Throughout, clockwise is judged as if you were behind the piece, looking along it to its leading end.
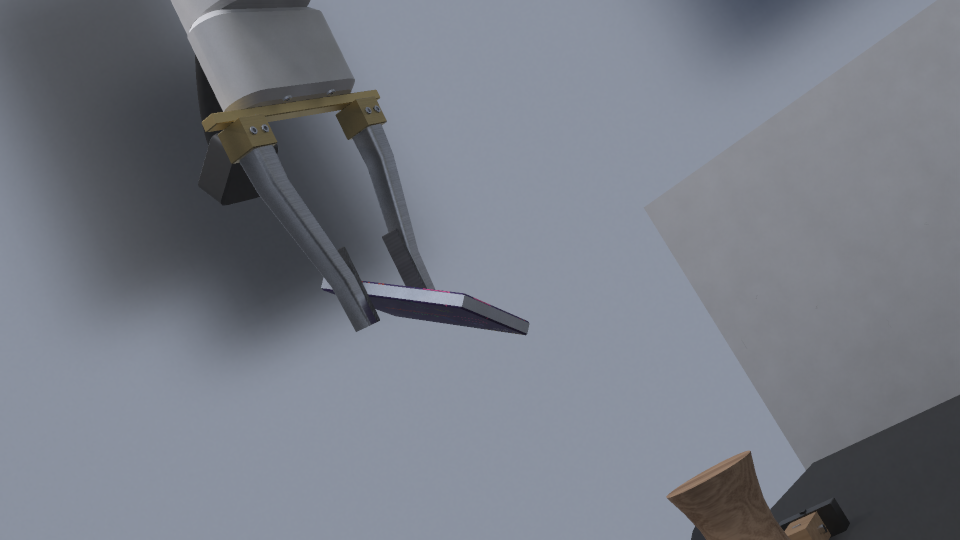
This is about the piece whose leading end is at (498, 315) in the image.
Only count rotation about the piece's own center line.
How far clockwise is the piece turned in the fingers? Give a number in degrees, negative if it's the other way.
-29
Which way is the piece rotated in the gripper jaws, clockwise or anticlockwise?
Anticlockwise
